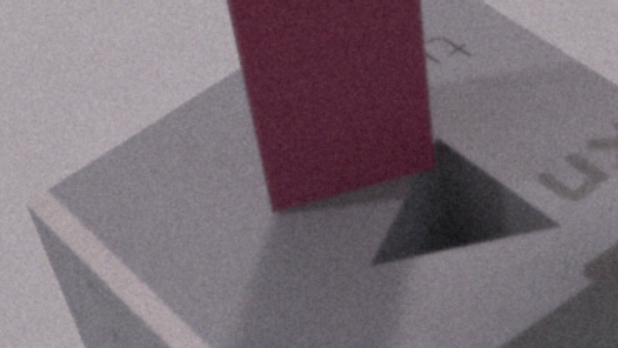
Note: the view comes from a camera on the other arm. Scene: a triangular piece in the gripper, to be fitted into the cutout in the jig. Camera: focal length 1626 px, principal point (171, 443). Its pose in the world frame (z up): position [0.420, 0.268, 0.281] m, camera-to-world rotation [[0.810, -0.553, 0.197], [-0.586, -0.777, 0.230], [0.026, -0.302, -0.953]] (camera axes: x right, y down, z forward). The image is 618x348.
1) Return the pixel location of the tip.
(342, 156)
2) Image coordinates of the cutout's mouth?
(455, 208)
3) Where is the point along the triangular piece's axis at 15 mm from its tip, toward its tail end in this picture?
(322, 31)
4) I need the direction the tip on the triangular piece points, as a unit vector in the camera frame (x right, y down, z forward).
[0.19, 0.54, 0.82]
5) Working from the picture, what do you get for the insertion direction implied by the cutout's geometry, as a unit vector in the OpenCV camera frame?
[0.23, 0.60, 0.76]
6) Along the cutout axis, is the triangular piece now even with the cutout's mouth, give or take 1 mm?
yes
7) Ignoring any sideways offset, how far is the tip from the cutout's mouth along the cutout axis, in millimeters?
0.7 mm
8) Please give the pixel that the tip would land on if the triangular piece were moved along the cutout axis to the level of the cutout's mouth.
(343, 162)
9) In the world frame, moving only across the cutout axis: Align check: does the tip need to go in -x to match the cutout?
no
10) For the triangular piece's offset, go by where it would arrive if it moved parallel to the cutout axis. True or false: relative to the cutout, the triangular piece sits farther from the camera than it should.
True
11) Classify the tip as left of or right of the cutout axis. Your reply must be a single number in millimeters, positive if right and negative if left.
-9.0
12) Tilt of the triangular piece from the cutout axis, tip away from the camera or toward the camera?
away
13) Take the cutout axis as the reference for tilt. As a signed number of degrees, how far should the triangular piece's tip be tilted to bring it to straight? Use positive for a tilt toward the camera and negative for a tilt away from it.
+5°
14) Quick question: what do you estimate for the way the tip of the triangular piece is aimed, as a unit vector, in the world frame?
[0.02, -0.35, -0.94]
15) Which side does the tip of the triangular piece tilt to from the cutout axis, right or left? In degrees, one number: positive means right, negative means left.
-2
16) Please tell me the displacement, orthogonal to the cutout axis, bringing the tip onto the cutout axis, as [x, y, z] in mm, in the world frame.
[3.1, -10.8, 5.1]
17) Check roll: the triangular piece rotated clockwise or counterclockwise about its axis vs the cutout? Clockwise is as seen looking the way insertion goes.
counterclockwise
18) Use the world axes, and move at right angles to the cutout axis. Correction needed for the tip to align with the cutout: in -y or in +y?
-y
